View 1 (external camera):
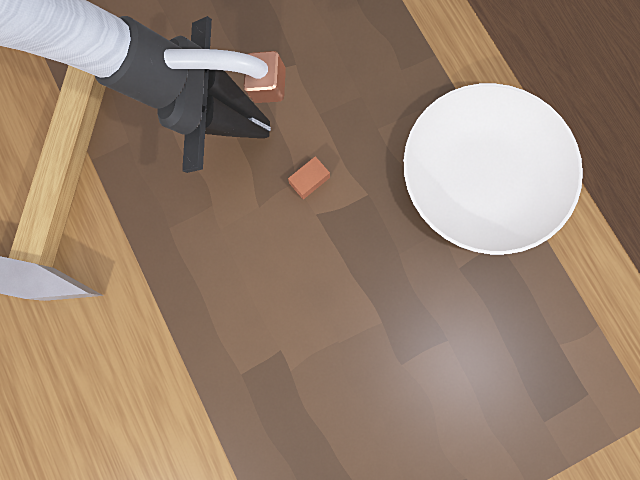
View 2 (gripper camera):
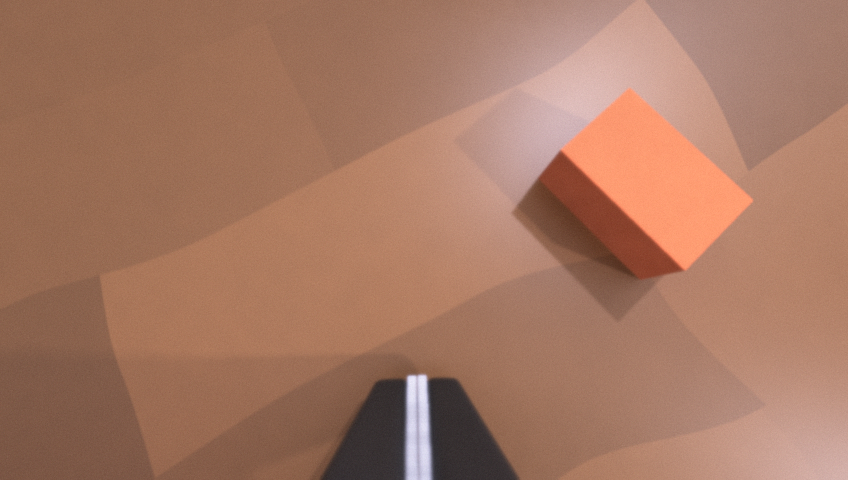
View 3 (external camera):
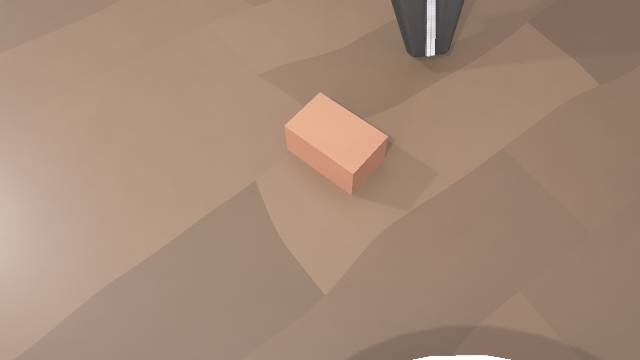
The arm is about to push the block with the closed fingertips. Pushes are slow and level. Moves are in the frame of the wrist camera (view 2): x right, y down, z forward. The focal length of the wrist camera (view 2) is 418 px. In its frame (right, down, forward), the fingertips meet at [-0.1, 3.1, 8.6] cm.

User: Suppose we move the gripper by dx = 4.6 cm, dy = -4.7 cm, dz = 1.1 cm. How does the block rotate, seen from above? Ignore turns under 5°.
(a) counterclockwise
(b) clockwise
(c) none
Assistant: b
